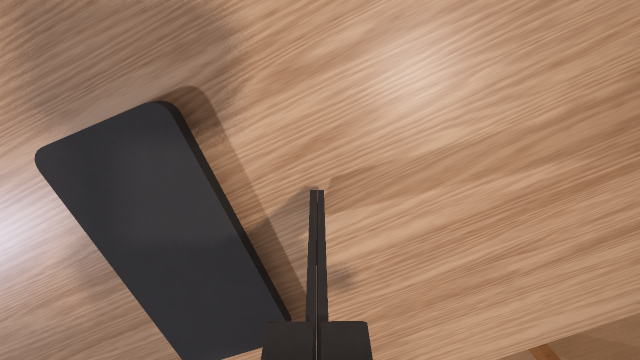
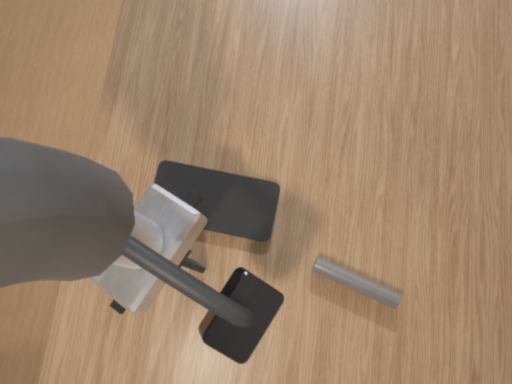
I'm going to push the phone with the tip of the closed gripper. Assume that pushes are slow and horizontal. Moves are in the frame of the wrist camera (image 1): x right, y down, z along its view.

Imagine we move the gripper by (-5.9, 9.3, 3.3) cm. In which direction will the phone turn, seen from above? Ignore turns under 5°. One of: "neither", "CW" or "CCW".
CW

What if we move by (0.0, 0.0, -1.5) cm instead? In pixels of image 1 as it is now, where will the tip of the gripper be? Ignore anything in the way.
(316, 207)

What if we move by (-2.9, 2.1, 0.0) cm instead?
(259, 246)
